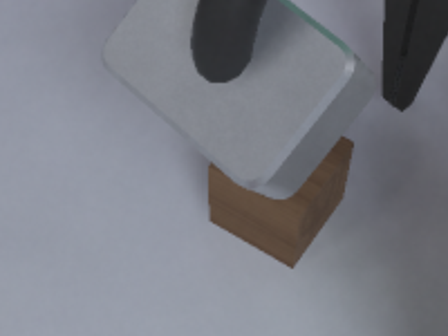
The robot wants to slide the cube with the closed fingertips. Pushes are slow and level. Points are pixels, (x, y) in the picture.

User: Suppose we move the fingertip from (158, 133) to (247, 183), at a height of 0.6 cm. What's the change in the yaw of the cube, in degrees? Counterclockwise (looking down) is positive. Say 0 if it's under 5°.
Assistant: 0

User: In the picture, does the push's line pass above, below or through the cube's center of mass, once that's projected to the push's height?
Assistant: Through it

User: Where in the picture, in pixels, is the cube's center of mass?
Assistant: (279, 183)

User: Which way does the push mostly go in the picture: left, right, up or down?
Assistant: right
